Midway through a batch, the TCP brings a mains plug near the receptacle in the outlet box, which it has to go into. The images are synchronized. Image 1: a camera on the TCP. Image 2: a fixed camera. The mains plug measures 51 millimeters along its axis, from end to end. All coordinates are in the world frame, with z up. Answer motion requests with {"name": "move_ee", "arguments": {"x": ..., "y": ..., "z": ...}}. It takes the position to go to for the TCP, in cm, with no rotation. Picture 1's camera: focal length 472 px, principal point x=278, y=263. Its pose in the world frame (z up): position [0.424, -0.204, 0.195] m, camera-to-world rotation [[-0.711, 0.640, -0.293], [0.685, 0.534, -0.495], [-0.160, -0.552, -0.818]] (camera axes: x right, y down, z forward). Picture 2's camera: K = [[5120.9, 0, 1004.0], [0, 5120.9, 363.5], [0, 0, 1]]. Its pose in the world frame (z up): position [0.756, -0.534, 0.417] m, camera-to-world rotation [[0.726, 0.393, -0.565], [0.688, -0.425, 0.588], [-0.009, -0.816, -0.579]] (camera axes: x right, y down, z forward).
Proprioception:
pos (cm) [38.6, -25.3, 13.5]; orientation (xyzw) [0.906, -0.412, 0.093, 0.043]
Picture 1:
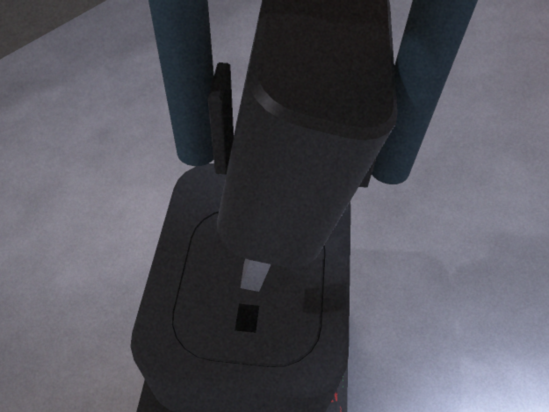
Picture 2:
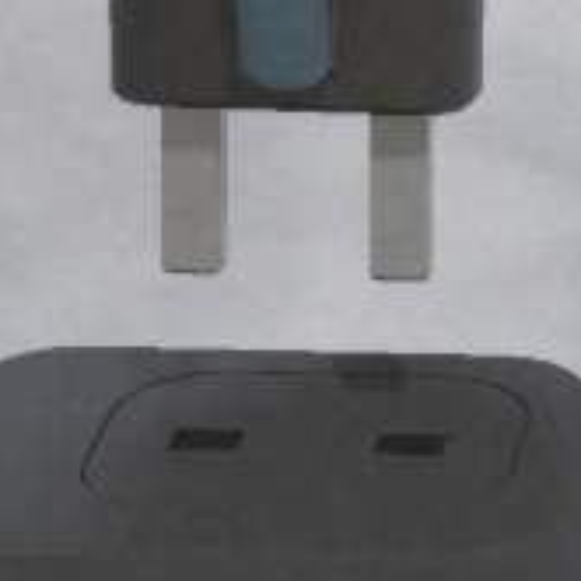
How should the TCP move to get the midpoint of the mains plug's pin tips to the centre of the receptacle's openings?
{"name": "move_ee", "arguments": {"x": 38.9, "y": -25.6, "z": 11.7}}
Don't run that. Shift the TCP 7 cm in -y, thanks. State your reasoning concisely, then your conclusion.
Now at [38.6, -25.3, 13.5]
Move by [0.0, -7.0, 0.0]
x: 38.6 + 0.0 = 38.6
y: -25.3 - 7.0 = -32.3
z: 13.5 + 0.0 = 13.5
Answer: {"name": "move_ee", "arguments": {"x": 38.6, "y": -32.3, "z": 13.5}}
